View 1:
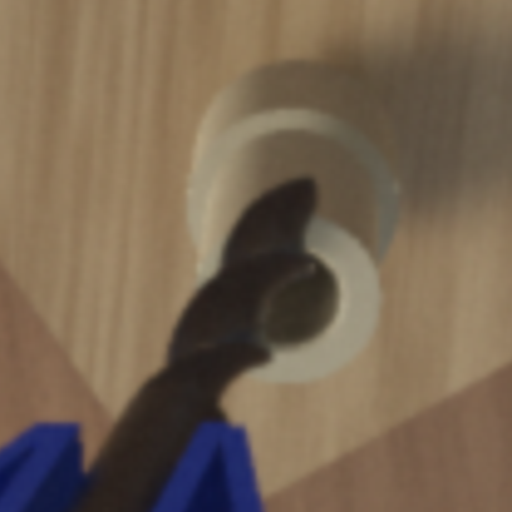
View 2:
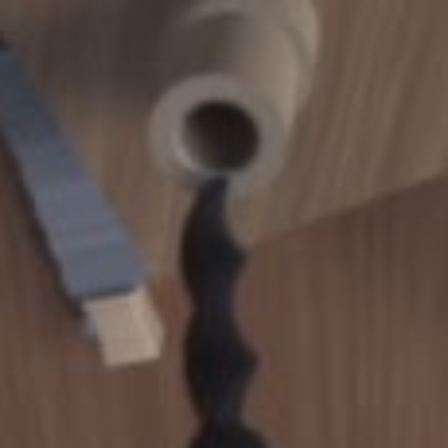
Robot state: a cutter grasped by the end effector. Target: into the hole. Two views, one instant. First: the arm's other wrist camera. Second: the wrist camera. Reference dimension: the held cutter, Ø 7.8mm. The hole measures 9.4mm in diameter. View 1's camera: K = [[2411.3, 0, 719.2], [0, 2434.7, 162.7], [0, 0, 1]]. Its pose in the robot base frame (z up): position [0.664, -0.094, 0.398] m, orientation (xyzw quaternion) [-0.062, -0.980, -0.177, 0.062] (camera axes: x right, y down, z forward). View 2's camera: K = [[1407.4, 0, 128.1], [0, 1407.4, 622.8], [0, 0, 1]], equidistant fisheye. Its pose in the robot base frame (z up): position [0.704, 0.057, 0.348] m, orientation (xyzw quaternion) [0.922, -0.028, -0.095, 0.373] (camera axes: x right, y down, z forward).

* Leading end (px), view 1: [292, 214]
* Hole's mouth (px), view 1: [288, 299]
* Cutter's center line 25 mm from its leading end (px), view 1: [237, 317]
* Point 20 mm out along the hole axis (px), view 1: [282, 396]
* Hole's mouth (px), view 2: [217, 138]
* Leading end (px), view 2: [209, 199]
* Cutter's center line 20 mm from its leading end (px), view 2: [216, 291]
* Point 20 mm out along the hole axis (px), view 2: [198, 216]
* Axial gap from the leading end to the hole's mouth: 0.4 mm
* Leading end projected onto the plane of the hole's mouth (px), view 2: [210, 198]
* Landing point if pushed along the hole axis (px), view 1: [292, 213]
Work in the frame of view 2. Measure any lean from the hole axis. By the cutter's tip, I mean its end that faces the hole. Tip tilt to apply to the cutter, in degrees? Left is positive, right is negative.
-9°
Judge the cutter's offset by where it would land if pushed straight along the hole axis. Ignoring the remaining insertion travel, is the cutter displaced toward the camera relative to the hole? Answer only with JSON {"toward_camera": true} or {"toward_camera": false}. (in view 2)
{"toward_camera": false}
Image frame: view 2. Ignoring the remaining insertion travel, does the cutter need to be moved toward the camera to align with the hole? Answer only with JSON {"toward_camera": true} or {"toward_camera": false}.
{"toward_camera": true}
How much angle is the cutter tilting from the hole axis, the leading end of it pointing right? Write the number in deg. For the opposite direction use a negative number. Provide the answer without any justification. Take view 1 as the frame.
8
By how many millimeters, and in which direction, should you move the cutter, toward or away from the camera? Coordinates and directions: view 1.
8.1 mm away from the camera
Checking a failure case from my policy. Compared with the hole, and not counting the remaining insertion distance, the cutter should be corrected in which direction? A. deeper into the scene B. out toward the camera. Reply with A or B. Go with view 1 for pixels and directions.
A
